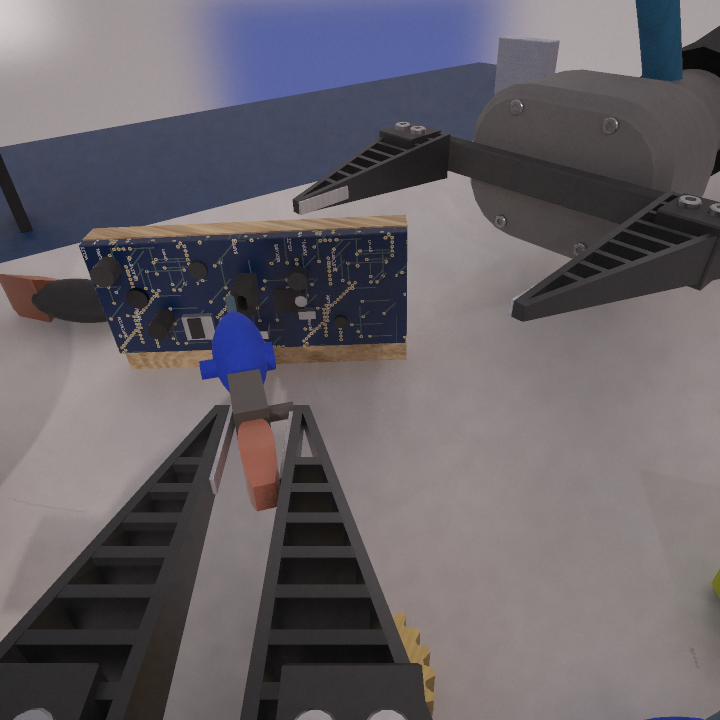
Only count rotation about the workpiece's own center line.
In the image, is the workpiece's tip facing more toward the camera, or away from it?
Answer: away
